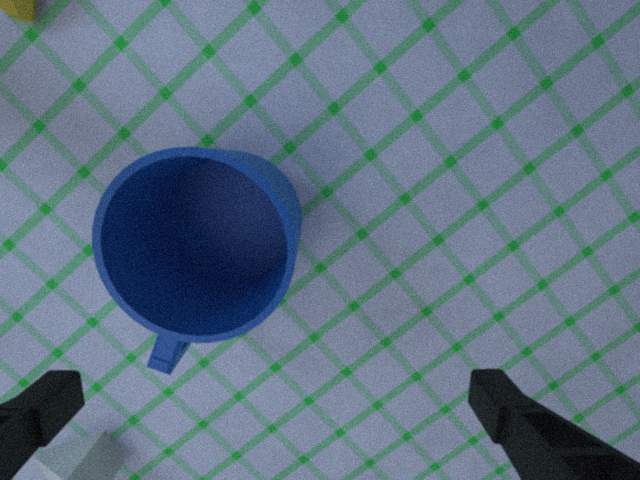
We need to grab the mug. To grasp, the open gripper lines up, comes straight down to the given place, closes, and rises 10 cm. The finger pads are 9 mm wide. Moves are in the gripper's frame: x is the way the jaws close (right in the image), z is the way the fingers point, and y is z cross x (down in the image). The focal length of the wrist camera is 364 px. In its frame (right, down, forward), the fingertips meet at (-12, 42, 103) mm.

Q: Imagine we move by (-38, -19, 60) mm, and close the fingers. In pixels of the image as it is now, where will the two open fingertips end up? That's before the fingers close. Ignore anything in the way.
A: (74, 262) and (328, 263)

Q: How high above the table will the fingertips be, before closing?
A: 72 mm

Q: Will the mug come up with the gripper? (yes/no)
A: yes
